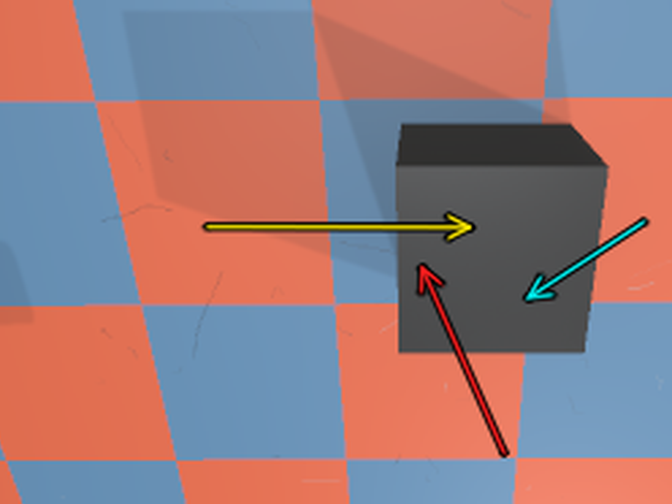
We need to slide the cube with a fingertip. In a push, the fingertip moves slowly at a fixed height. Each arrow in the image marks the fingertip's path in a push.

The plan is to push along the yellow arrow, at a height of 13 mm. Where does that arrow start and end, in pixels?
From (206, 226) to (469, 227)

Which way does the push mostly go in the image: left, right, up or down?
right

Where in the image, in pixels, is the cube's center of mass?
(488, 233)

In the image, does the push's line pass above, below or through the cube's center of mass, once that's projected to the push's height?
Through it

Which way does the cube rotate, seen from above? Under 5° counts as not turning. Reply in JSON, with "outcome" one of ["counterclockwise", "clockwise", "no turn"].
{"outcome": "no turn"}
